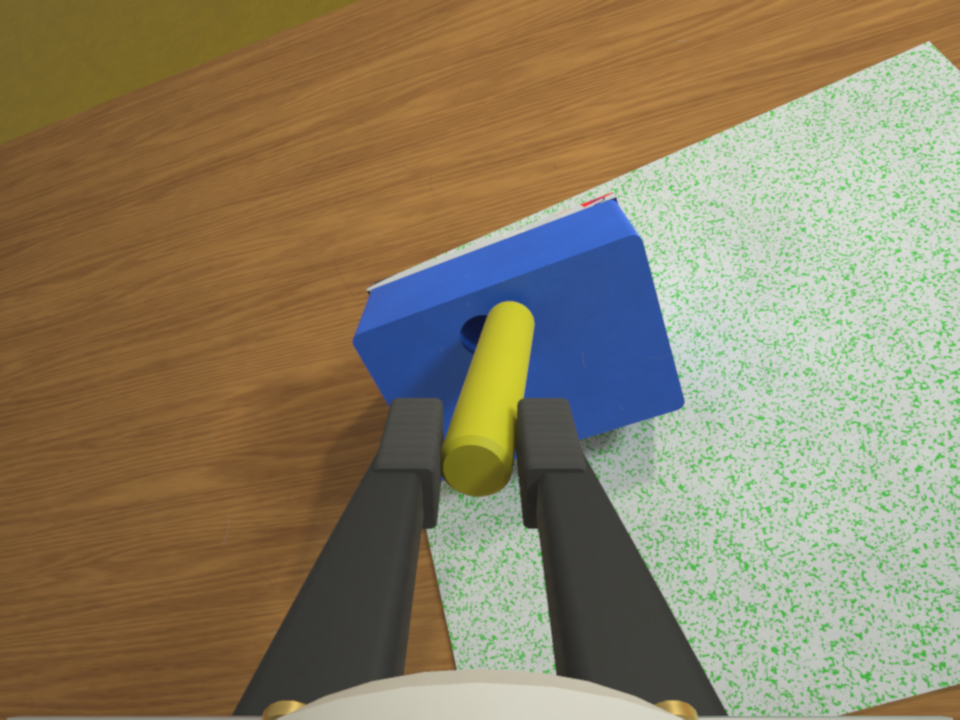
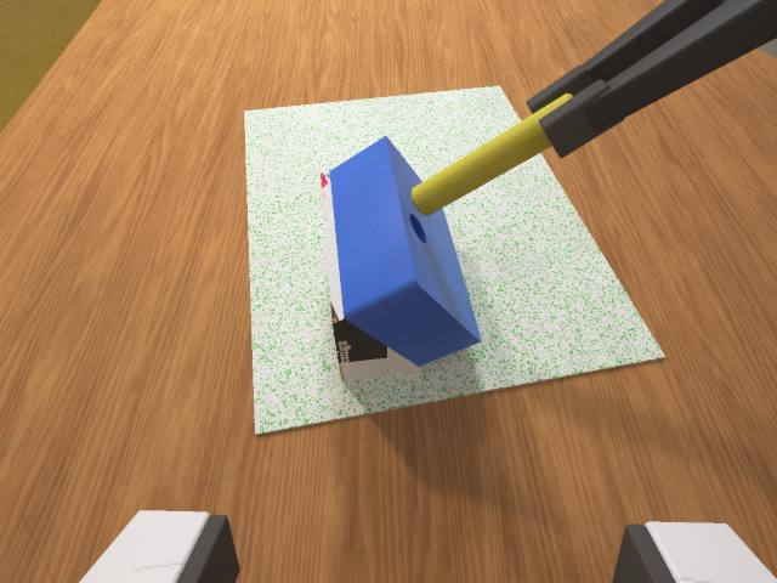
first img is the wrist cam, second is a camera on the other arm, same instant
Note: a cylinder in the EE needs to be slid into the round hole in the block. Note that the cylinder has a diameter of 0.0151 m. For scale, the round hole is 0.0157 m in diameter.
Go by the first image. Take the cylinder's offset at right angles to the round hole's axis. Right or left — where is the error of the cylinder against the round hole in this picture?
Right
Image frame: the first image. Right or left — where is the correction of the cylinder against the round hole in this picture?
Left
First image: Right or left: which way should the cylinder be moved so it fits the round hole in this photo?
left
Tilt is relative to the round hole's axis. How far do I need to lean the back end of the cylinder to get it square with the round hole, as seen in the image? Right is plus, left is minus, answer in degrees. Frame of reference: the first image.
8°
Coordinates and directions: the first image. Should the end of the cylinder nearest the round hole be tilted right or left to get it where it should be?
left
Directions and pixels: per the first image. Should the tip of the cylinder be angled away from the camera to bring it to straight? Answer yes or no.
no
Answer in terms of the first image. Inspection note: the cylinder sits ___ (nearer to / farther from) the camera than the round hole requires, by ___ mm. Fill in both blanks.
Nearer to, 7.1 mm
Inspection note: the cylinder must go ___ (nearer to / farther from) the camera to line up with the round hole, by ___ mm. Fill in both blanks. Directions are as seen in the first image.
Farther from, 7.1 mm
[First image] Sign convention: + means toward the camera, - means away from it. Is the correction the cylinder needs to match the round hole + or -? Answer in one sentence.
The correction is -.
